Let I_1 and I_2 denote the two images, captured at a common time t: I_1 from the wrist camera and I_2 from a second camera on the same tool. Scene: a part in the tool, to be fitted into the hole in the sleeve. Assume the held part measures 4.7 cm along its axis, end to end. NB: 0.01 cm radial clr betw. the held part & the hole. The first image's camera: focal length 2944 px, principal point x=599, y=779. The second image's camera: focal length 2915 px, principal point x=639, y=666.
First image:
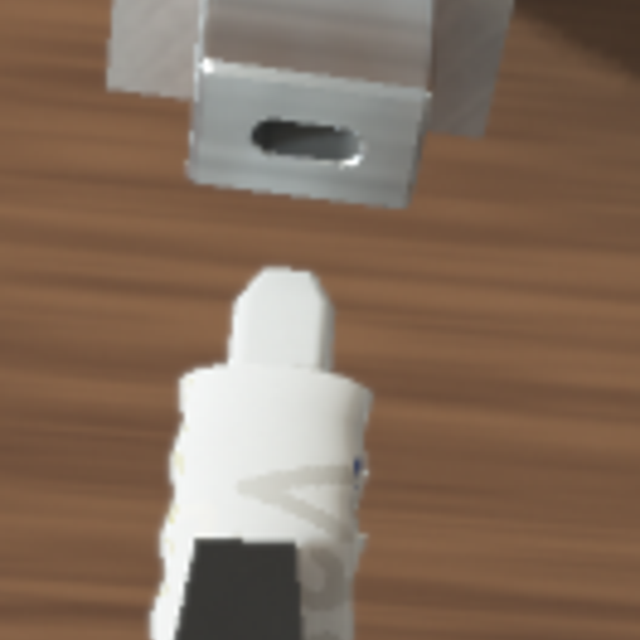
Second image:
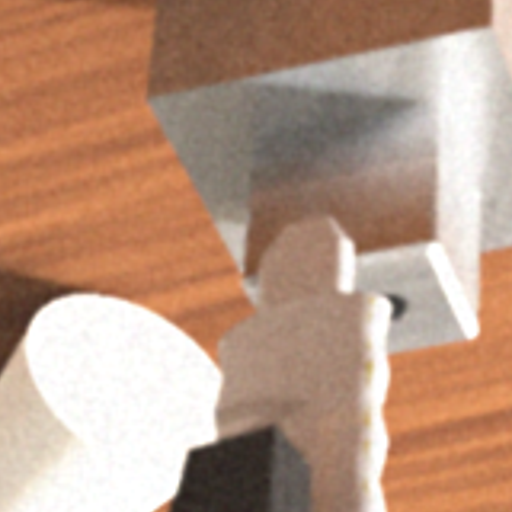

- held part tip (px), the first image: x=288, y=277
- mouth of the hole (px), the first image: x=307, y=142
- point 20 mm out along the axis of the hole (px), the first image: x=291, y=475
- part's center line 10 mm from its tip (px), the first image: x=272, y=442
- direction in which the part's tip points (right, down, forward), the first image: [0.02, -0.85, 0.52]
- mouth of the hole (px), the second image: x=360, y=314
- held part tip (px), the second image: x=307, y=227
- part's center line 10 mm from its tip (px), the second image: x=300, y=373
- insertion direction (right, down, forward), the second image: [-0.02, -0.83, 0.56]
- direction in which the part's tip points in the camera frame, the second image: [-0.04, -0.79, 0.62]
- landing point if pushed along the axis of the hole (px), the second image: x=308, y=213
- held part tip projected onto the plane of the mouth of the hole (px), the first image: x=289, y=262
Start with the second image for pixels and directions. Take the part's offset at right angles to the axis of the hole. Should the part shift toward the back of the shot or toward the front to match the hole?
Toward the back
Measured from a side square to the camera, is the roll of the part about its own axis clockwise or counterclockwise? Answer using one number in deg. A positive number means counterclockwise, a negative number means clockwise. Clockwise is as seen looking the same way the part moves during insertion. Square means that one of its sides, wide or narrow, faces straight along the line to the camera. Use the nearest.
28
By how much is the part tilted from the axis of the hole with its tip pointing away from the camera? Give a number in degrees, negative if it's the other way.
4
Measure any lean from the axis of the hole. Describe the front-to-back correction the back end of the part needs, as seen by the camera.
Leaning away from the camera
